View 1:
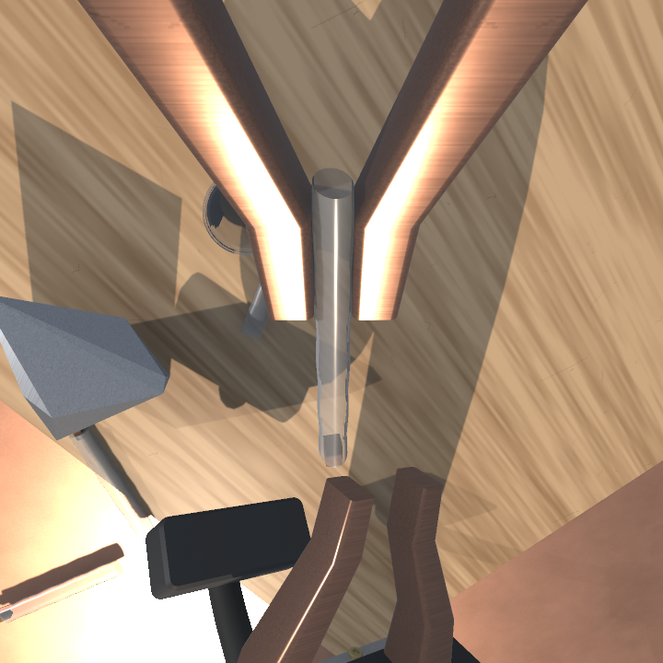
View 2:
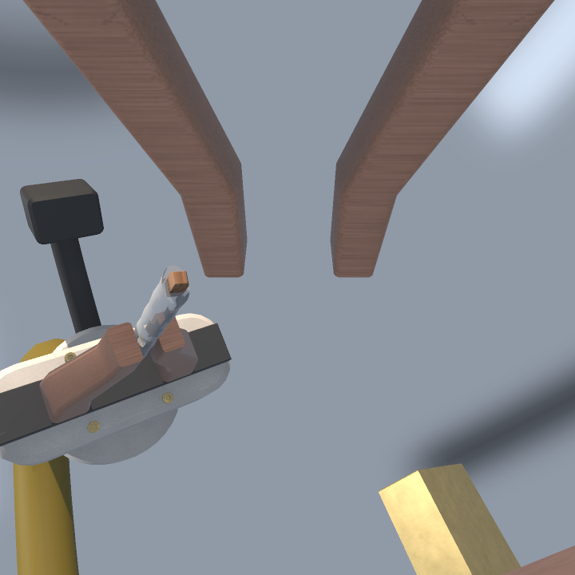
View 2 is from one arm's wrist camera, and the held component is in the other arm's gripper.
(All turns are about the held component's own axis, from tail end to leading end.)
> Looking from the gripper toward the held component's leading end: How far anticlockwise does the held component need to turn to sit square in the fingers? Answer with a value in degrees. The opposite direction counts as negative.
-10
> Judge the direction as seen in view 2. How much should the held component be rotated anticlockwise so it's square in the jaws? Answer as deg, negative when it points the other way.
10
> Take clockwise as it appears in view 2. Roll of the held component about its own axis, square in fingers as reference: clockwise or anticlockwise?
Clockwise
